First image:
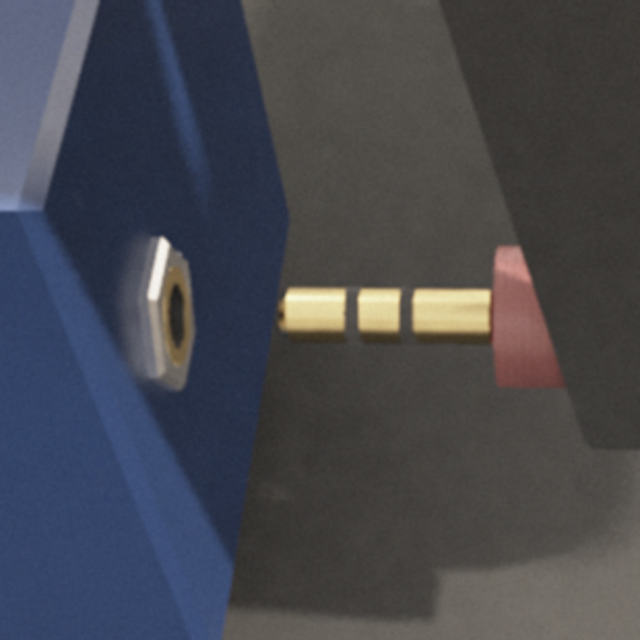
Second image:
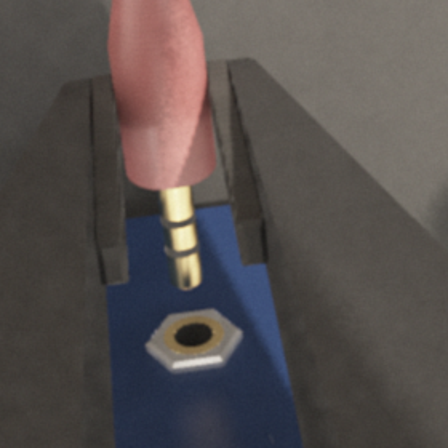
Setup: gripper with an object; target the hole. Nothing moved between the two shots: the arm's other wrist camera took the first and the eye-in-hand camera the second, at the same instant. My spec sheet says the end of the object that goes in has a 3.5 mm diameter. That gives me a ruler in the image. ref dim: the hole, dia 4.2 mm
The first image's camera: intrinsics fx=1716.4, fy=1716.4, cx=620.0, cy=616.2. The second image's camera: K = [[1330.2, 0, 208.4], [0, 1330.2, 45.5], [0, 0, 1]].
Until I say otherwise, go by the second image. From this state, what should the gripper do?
It's lined up and straight, so push it straight in.
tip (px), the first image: (283, 314)
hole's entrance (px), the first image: (176, 316)
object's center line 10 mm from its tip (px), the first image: (437, 316)
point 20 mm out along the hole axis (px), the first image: (484, 319)
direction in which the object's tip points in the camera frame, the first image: [-1.00, -0.01, 0.01]
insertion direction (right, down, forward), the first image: [-1.00, -0.01, 0.01]
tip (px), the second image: (186, 282)
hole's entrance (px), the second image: (193, 335)
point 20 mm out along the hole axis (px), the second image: (172, 173)
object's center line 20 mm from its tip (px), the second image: (164, 112)
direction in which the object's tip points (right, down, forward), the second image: [0.10, 0.90, 0.43]
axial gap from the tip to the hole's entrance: 7.0 mm
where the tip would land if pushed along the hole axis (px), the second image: (193, 336)
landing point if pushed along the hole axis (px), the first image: (176, 313)
